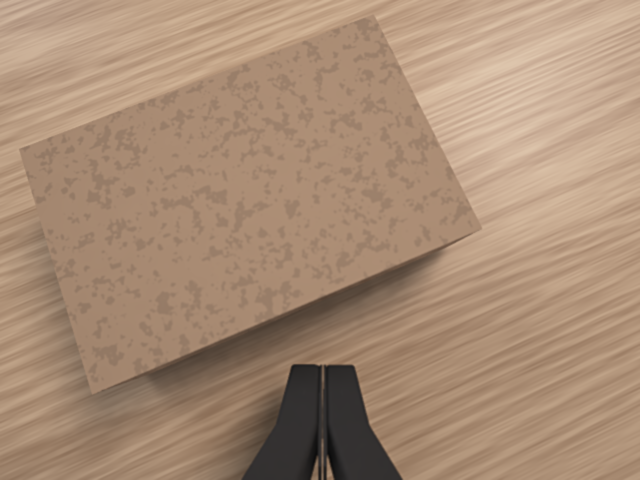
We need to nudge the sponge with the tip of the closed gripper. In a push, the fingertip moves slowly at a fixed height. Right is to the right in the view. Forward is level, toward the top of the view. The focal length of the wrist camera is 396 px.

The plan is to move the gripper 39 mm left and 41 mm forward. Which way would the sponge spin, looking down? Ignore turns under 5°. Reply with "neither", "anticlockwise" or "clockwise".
clockwise
